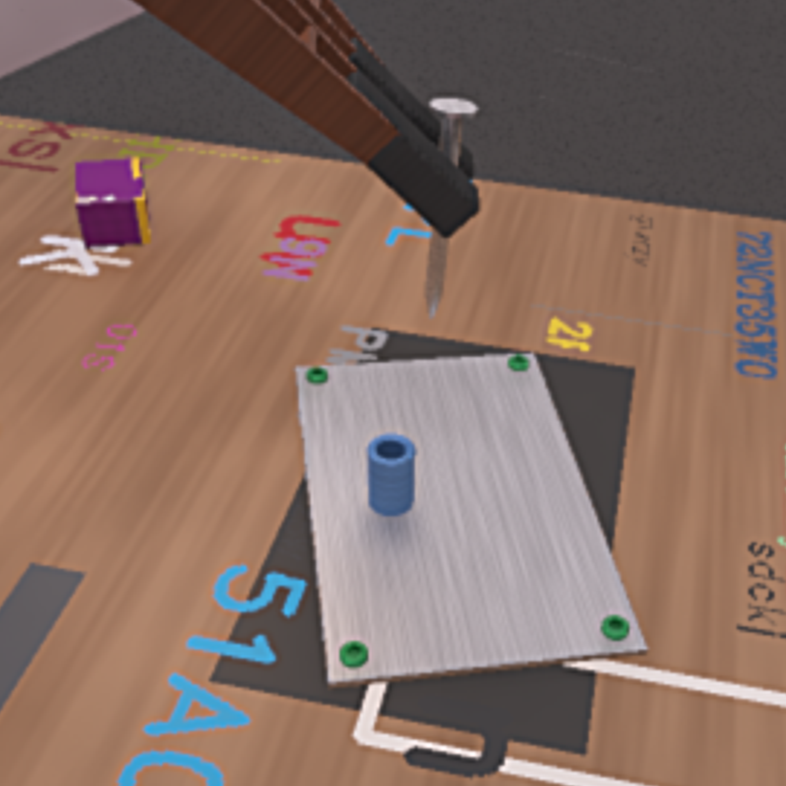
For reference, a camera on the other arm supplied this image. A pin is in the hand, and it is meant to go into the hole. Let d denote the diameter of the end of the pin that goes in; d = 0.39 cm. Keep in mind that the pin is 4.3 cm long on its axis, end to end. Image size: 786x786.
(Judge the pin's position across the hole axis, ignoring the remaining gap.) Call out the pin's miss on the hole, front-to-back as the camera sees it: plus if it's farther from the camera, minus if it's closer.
+8 mm

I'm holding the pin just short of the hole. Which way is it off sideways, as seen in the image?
Right.

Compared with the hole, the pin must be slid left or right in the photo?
Left

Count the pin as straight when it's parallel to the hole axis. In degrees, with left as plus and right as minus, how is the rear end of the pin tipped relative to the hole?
-4°

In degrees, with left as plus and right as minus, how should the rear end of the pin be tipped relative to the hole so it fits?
+4°

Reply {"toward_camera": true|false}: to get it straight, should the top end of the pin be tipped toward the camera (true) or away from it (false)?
{"toward_camera": true}
